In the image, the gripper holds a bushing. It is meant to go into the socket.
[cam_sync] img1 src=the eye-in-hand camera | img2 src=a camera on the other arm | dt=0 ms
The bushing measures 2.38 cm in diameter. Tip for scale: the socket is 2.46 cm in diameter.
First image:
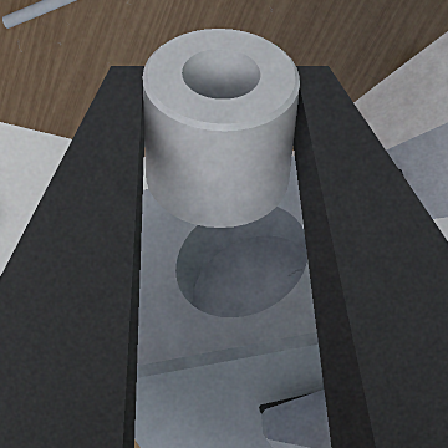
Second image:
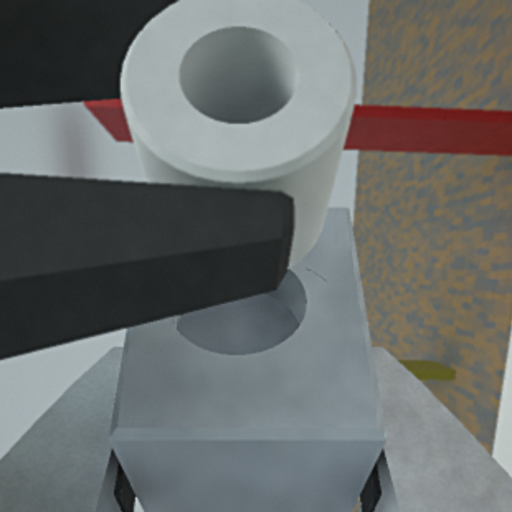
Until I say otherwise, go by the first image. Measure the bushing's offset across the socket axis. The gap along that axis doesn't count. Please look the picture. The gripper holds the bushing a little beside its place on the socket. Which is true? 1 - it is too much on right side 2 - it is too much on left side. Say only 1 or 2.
1

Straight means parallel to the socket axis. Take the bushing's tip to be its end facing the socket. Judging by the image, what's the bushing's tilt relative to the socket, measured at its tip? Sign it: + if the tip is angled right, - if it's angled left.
-18°

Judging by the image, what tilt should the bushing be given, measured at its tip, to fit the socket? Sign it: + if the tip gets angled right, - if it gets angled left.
18°

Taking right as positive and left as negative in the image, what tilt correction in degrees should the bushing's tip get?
18°
